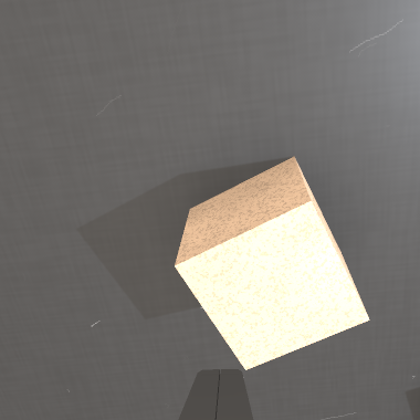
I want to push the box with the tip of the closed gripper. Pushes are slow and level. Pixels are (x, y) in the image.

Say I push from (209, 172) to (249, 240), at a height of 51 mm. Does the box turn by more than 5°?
No.
